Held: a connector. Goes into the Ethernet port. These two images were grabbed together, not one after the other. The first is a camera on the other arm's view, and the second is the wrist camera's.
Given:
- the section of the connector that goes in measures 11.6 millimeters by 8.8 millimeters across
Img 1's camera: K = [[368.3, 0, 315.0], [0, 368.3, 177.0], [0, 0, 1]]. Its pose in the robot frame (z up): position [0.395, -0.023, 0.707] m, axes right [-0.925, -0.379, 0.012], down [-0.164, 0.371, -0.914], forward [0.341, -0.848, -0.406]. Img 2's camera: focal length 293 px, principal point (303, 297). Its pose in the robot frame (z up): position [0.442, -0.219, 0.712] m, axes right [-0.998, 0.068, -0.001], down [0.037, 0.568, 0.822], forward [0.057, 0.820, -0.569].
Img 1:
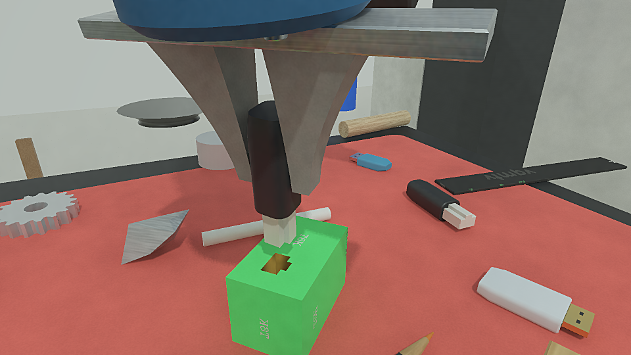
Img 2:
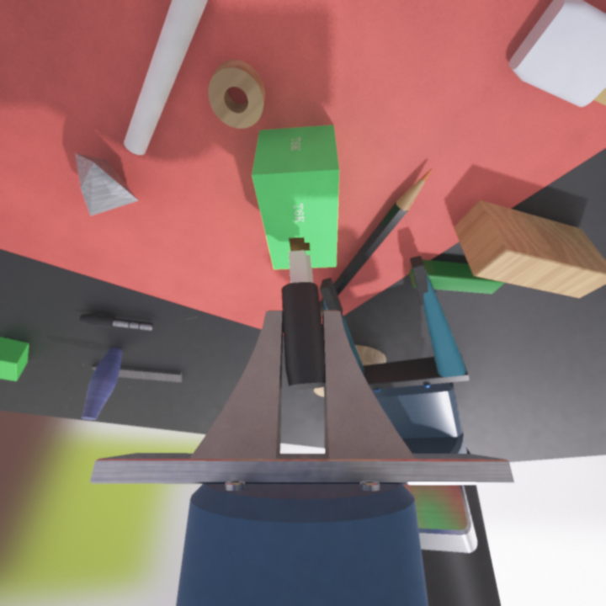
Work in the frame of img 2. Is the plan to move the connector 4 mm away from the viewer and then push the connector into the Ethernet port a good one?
Not yet. Swing the connector's back end 5 deg to the left and 9 deg toward the viewer, pivoting on its leading end. Twist it 4 deg anticlockwise, as seen from its back end. Then make that move, and slide it straight in.
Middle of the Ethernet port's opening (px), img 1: (275, 263)
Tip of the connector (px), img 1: (280, 235)
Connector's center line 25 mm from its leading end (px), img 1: (277, 181)
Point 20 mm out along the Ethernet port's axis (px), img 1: (274, 217)
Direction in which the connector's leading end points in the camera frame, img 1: [-0.01, 0.82, 0.57]
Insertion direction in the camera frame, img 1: [-0.01, 0.91, 0.41]
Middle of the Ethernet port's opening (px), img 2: (297, 247)
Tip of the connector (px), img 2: (296, 258)
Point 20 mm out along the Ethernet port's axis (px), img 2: (296, 282)
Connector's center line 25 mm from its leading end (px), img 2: (301, 314)
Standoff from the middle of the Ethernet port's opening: 10 mm
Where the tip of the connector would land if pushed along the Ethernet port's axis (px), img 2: (297, 240)
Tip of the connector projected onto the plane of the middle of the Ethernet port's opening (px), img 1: (281, 257)
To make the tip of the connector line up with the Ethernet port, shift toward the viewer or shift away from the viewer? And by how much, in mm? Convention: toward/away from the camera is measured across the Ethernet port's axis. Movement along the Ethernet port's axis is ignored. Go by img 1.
3 mm toward
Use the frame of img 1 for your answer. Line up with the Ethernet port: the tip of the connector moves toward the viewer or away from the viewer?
Toward
